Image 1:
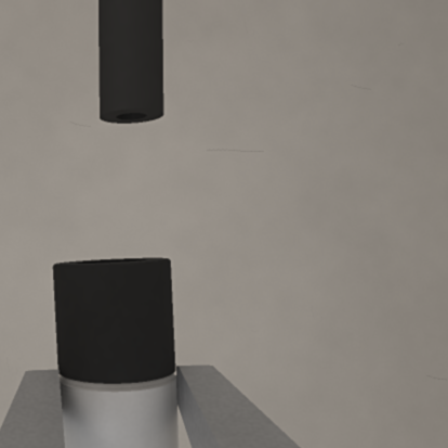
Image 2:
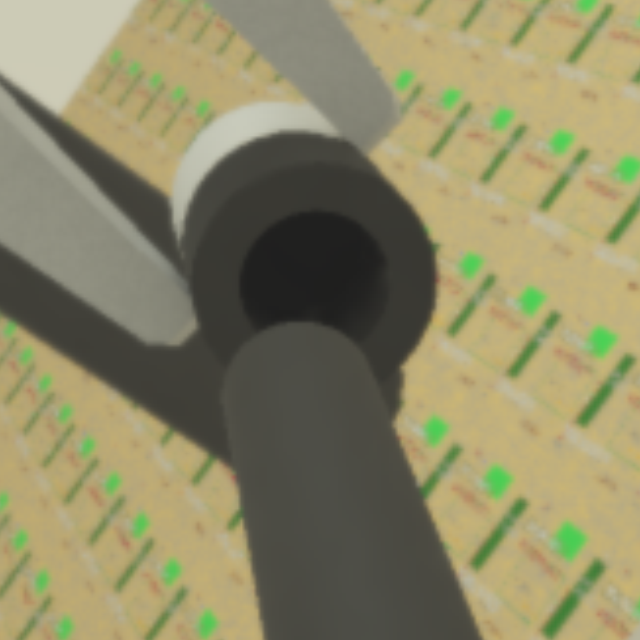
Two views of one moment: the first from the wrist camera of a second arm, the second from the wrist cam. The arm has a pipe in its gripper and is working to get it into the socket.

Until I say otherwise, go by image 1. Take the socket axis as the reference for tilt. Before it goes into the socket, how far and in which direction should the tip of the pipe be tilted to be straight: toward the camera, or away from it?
2° away from the camera
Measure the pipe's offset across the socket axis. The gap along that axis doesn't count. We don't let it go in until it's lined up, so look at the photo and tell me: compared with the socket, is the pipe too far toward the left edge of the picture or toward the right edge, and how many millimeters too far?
Toward the right edge, 5.3 mm
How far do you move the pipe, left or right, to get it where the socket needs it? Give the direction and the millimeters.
5.3 mm left
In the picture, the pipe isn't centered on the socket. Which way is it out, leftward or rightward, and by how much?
Rightward, 5.3 mm
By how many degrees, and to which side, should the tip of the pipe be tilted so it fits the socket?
2° to the right
